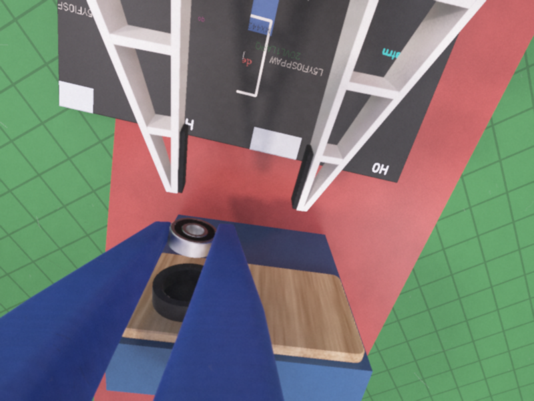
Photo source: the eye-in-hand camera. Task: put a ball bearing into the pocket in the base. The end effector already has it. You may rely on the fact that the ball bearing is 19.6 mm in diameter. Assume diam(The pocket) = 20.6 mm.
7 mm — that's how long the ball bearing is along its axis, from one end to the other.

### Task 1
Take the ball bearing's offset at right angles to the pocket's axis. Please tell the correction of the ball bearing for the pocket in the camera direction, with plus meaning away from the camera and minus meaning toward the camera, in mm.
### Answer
-7.0 mm

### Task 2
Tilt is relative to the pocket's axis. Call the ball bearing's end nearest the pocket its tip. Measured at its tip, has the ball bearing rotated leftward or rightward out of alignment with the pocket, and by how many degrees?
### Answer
Leftward, 8°

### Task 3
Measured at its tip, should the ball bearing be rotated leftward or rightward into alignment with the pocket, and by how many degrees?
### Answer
Rightward, 8°

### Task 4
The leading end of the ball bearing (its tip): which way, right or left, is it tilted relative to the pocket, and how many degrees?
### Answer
Left, 8°
